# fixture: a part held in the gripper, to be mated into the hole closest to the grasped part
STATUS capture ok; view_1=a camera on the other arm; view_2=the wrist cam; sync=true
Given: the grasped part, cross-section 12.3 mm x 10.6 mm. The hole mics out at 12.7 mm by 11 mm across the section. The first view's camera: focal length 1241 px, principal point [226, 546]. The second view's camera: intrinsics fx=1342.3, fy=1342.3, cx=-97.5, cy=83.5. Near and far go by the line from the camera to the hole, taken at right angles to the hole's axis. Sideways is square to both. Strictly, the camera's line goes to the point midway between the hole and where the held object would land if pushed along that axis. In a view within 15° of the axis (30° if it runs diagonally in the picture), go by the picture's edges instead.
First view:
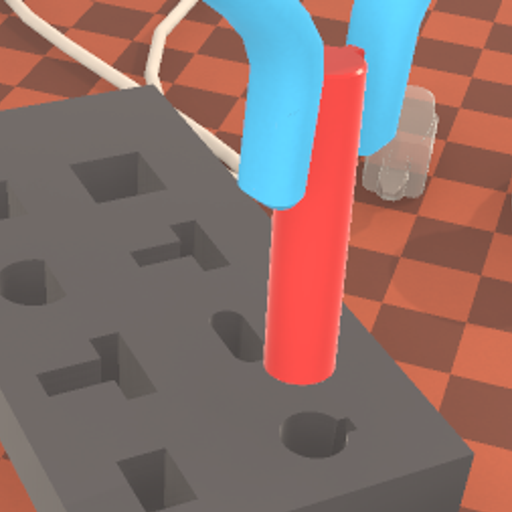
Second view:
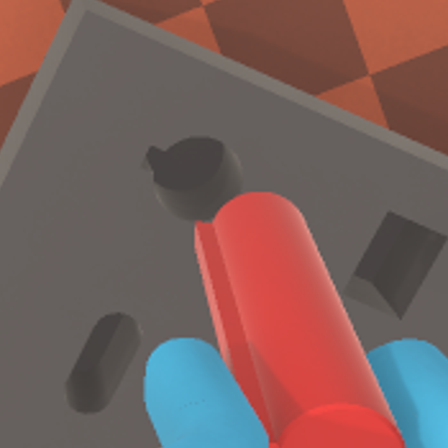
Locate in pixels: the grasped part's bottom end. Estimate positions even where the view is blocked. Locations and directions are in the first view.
[299, 366]

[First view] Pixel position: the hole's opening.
[313, 434]

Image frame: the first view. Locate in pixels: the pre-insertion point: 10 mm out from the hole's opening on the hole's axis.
[320, 386]

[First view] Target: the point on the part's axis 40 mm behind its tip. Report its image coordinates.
[321, 101]

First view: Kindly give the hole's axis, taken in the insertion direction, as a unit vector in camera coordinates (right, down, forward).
[-0.06, 0.68, 0.73]

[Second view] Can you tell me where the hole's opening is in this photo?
[198, 179]

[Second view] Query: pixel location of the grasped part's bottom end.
[257, 234]

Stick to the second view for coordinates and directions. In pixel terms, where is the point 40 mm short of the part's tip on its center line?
[327, 428]

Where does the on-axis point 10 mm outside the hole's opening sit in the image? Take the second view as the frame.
[212, 204]

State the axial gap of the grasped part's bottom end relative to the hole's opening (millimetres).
15.4 mm

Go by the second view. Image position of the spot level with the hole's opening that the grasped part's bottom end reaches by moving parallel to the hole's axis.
[231, 192]

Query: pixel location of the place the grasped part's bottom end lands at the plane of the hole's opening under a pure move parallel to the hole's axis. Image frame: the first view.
[289, 442]

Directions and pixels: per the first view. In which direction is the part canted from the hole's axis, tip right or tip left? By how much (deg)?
Right, 2°

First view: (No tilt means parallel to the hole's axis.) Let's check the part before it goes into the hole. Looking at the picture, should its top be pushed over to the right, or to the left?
Right

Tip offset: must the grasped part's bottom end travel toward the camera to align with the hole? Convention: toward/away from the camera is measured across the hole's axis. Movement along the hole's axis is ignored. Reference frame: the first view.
No

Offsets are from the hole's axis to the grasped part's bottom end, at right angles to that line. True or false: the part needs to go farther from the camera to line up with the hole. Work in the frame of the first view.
True

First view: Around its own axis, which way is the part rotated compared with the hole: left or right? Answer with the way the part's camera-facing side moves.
Right

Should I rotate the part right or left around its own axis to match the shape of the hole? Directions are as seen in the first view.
Left

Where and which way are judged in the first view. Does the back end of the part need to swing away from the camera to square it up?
No

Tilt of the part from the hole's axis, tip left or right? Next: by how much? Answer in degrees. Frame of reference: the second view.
Right, 5°

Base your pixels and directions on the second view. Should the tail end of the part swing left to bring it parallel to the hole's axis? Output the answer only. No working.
No
